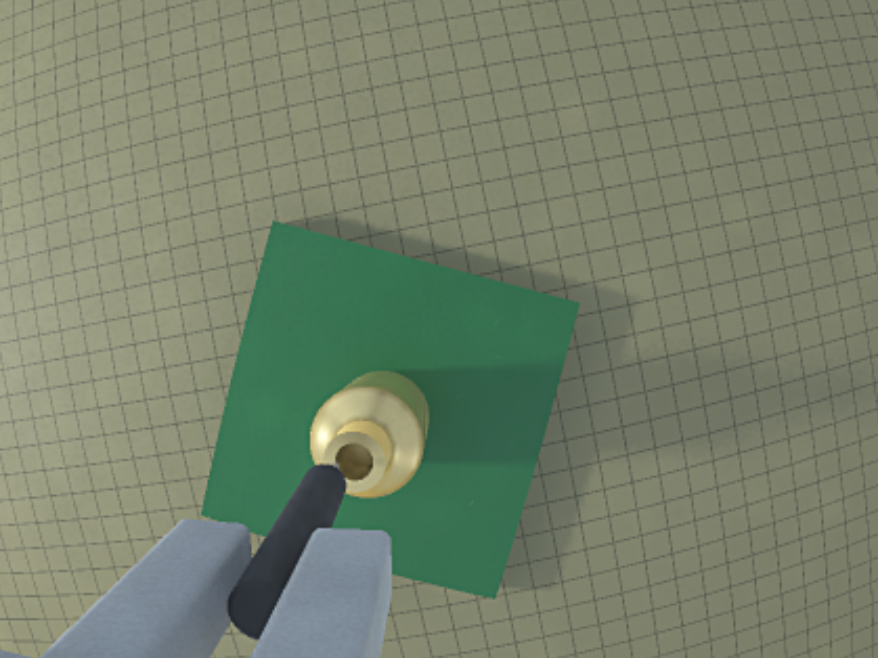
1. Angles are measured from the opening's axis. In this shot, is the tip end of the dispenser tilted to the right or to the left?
It's tilted to the left.
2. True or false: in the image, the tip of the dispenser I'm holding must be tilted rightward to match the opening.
True
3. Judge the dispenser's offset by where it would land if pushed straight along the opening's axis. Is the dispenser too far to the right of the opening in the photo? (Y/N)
N
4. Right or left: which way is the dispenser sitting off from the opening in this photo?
left
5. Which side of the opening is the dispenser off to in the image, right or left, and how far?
Left, 4.8 mm
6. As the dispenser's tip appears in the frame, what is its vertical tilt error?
Tip tilted up
